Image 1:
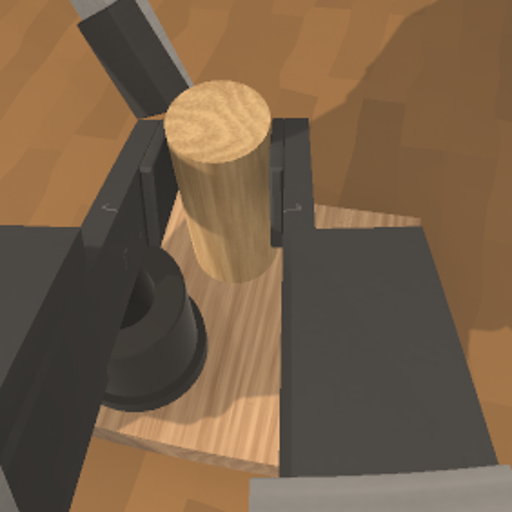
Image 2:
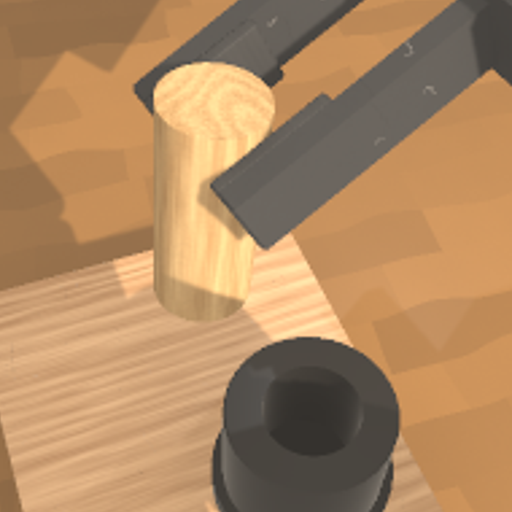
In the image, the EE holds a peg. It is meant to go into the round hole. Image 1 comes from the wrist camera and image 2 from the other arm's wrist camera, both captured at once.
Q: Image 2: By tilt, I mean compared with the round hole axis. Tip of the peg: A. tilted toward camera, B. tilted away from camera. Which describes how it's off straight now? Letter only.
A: A
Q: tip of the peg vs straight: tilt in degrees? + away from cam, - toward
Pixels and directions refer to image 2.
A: -2°
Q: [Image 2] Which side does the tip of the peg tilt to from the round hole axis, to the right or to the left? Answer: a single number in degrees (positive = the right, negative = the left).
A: -3
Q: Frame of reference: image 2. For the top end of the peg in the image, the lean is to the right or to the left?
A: right
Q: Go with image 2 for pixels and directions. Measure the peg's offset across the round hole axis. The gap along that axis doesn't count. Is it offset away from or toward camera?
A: Away
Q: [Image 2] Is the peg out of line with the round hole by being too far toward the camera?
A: No
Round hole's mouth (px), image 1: x=114, y=294
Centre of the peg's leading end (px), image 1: x=235, y=246
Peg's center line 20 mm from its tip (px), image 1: x=227, y=189
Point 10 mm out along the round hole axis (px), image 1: x=104, y=269
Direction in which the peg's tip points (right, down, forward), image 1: [0.00, 0.66, 0.75]
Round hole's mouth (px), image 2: x=312, y=409
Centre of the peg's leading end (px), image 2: x=201, y=283
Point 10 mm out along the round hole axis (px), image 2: x=317, y=378
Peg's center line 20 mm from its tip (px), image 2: x=207, y=200
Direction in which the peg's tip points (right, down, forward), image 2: [-0.14, 0.64, 0.75]
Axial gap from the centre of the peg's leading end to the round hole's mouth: 9.8 mm
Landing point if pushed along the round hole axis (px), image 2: x=202, y=316
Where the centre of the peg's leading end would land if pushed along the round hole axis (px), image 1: x=239, y=271
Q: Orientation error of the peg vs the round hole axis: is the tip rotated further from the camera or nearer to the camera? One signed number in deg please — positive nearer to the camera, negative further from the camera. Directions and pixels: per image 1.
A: -4
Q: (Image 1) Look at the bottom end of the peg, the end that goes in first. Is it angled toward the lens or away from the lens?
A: away
